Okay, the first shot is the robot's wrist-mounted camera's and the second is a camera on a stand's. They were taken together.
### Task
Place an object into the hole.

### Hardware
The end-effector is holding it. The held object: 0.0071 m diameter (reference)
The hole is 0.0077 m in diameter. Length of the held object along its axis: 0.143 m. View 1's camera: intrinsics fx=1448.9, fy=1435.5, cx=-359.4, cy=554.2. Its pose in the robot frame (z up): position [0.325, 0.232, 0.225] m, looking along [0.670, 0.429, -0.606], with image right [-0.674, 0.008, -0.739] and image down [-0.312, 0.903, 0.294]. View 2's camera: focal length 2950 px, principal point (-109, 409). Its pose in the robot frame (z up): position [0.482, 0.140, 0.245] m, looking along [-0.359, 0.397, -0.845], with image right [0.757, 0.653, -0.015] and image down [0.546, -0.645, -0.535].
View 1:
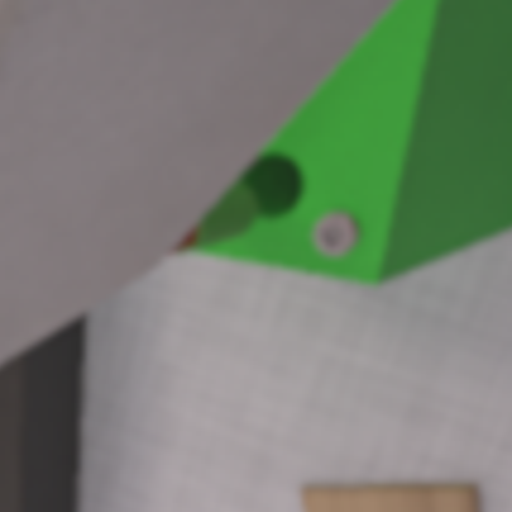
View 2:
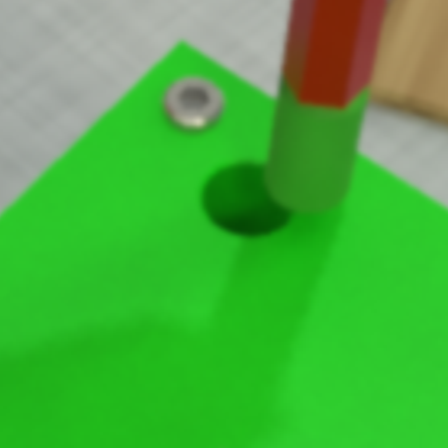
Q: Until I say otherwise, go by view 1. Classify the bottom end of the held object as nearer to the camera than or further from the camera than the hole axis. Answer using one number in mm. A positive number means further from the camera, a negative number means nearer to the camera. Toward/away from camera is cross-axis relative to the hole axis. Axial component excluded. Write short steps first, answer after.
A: View 1: leading end at (233, 208), hole at (271, 185)
View 2: leading end at (306, 185), hole at (247, 197)
Let g be the gap along the axis, d the offset away from view 1's camera, and s the offset downward in view 1
s ≈ 1.3 mm
In view 1 it looks 4.7 mm out along the axis: 0.44 g + 0.9 d - 0.01 s = 4.7
In view 2 it looks 1.6 mm out along the axis: 0.6 g - 0.09 d + 0.8 s = 1.6
Solving: g = 1.6 mm, d = 4.5 mm
Answer: +4.5
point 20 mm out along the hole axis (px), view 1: (188, 209)
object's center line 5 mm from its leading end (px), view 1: (213, 214)
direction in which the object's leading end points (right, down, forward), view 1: [0.74, -0.29, 0.61]
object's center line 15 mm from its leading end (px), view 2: (326, 70)
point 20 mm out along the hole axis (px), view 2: (270, 43)
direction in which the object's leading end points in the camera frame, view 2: [0.02, 0.53, 0.84]
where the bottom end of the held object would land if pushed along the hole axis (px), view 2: (304, 197)
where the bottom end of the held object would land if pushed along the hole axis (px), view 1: (239, 206)
